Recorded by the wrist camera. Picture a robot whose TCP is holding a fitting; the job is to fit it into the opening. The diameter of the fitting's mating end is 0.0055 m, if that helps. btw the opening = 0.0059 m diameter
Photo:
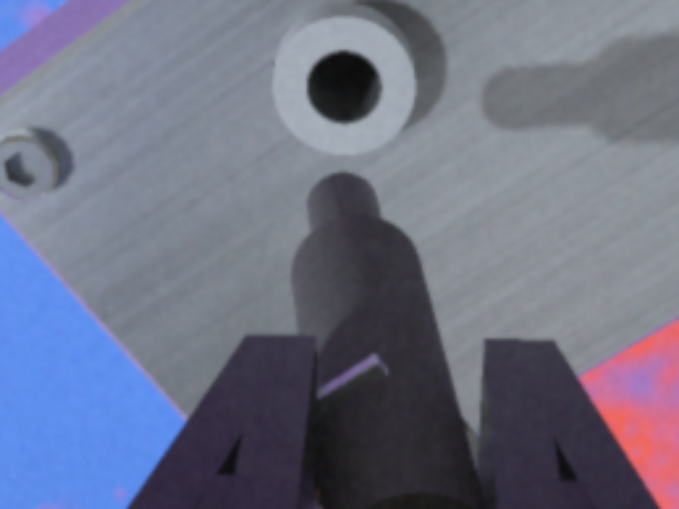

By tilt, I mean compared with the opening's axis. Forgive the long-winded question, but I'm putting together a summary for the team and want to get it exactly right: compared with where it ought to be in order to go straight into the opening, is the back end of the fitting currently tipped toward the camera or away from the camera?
Away
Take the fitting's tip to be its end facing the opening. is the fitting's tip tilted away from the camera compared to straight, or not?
no
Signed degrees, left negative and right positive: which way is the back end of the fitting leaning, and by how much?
+5.9°
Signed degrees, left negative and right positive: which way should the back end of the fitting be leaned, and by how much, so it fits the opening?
-5.9°
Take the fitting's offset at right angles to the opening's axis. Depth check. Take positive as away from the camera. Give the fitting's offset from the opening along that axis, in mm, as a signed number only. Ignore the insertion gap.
+4.2
